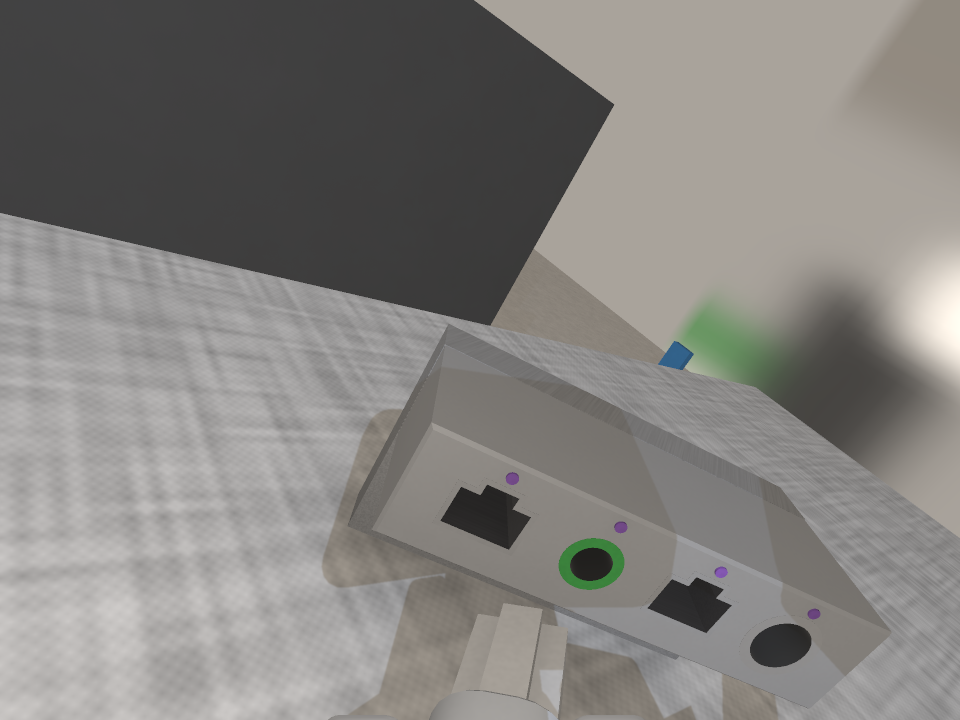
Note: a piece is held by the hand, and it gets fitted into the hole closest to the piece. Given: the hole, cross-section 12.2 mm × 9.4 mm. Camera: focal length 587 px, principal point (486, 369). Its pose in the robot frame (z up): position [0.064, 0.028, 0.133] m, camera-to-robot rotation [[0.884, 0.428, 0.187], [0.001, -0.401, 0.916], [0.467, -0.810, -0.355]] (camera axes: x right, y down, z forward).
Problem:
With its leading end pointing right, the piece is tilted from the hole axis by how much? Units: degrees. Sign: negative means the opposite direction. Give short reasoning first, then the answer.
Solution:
Leading end at (521, 640)
10 mm back along its center line: (508, 702)
If it were straight, that would be at (526, 713)
The difference has a component of 17.9 px left
At about 8.81 px/mm, that's 17.9 / 8.81 = 2.0 mm
Its tail end leans asin(2.0 / 10) = 12° that way, so its leading end points right
So: 12

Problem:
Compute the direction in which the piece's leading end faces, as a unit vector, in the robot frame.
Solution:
[0.25, 0.97, -0.02]

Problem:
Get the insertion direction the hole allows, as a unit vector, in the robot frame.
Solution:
[0.00, 1.00, 0.00]

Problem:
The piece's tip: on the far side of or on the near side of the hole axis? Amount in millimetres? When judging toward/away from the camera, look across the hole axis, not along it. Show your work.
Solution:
Leading end at (521, 640), hole at (485, 518)
Gap along the axis ≈ 18.9 mm
Pushed straight in, it lands at (515, 542)
Its miss has a component of 24.8 px to the far side
Scale that way ≈ 5.12 px/mm
Offset = 24.8 / 5.12 = 4.8 mm
So: 4.8 mm to the far side

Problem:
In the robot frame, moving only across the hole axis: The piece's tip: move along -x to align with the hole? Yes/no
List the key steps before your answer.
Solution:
Move right ≈ -4.6 mm, along [0.87, 0.00, 0.50]
Move to the far side ≈ -4.8 mm, along [0.50, 0.00, -0.87]
x: -4.6 × 0.87 + -4.8 × 0.5 = -6.4 mm
So: yes

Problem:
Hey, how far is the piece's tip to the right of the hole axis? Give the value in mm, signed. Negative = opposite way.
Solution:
4.6

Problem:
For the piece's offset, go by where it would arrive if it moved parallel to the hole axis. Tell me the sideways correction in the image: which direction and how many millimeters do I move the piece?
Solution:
Left, 4.6 mm

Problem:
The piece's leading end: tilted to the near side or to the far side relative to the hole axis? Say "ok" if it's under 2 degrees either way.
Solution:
far side

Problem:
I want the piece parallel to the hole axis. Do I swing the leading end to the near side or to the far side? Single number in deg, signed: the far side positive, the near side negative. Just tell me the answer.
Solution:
-8

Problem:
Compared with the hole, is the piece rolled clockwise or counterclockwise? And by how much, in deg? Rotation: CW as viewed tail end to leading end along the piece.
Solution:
28 degrees counterclockwise

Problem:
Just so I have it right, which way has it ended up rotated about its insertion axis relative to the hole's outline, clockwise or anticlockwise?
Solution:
Anticlockwise

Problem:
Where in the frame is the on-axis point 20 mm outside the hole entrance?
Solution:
(485, 621)

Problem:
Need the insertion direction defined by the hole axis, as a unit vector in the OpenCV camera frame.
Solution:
[0.00, -0.40, 0.92]
